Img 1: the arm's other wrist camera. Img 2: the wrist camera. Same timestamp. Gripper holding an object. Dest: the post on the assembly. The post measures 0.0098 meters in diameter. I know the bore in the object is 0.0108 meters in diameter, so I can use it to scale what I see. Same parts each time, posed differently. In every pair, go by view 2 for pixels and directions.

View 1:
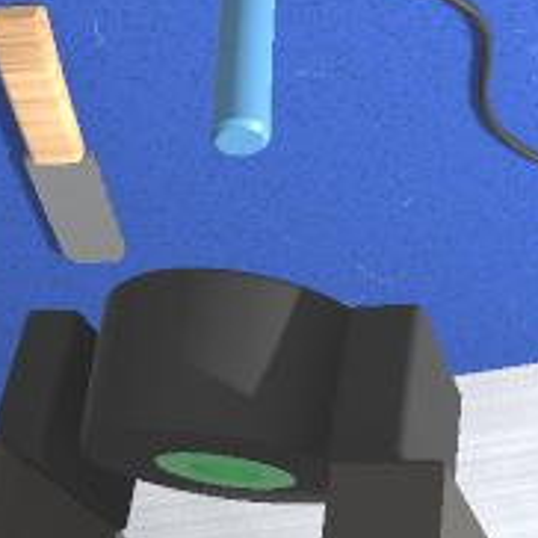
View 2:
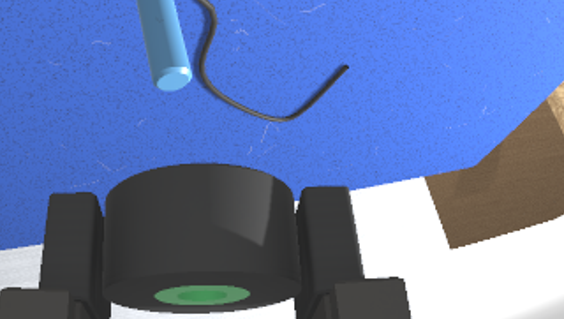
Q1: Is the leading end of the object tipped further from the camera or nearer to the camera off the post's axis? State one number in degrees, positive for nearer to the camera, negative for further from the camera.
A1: -1.3

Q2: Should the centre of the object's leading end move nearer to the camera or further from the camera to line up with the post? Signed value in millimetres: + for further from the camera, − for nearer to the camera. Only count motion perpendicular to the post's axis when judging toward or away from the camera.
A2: -2
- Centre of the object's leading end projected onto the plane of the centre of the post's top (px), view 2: (172,85)

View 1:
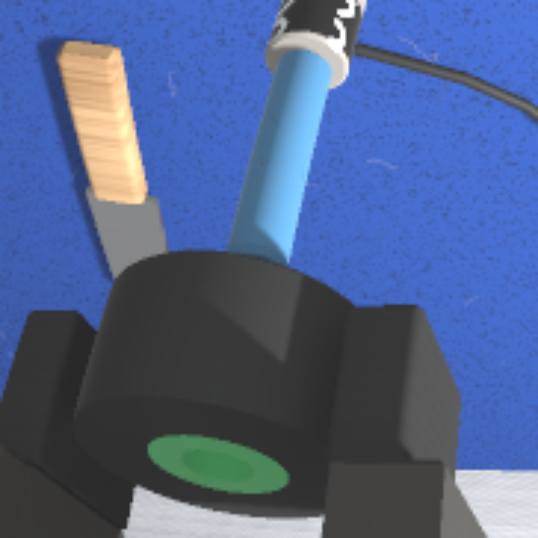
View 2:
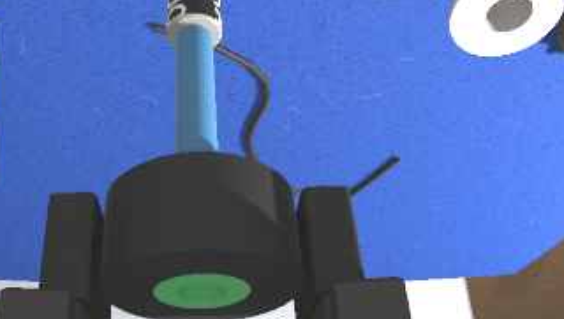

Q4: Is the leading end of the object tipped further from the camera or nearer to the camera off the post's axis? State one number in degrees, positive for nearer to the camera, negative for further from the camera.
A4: -3.1

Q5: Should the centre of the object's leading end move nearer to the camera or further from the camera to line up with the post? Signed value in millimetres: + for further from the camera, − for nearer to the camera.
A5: 0
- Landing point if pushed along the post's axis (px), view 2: (198,162)

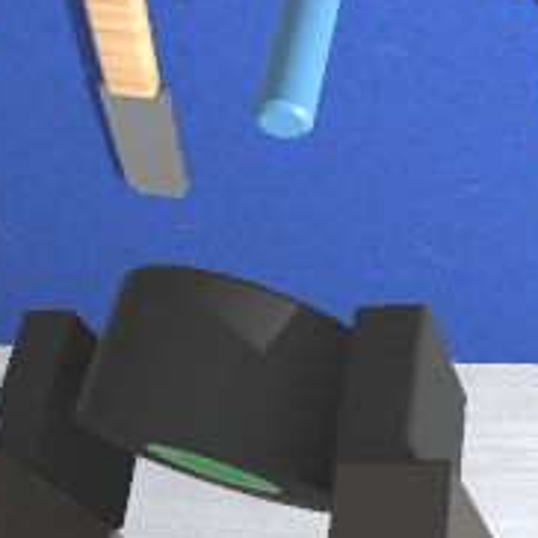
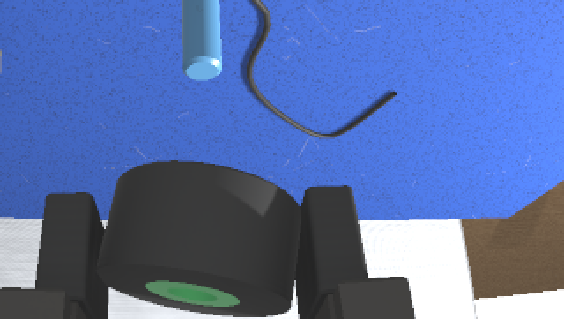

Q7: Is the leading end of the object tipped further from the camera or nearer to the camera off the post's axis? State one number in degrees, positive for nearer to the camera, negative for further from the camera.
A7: 0.0

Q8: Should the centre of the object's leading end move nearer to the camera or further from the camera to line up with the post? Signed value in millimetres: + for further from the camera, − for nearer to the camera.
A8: -2
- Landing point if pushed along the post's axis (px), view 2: (204,77)

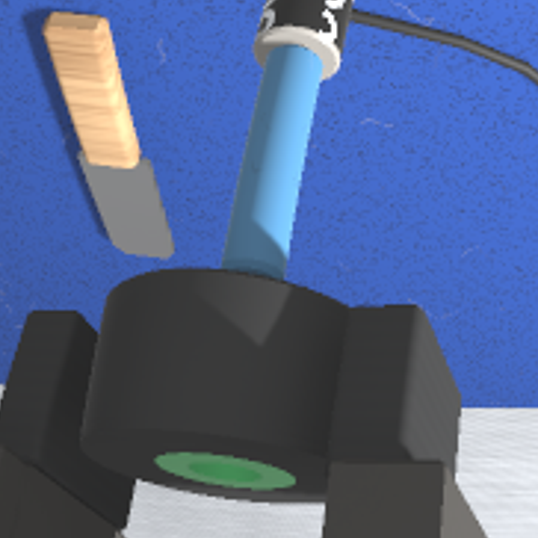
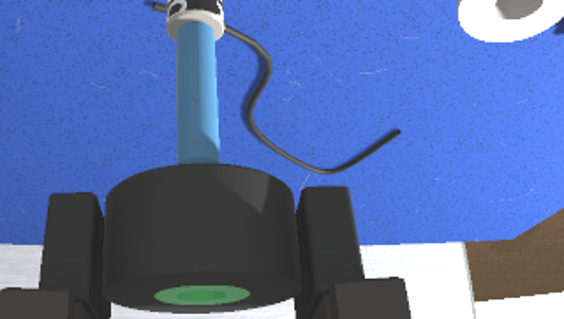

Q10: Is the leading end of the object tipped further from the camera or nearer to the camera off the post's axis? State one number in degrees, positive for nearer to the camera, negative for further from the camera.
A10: 0.0

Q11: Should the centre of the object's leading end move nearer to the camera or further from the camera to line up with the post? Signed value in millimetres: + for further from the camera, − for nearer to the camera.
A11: 0
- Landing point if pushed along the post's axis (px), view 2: (198,170)
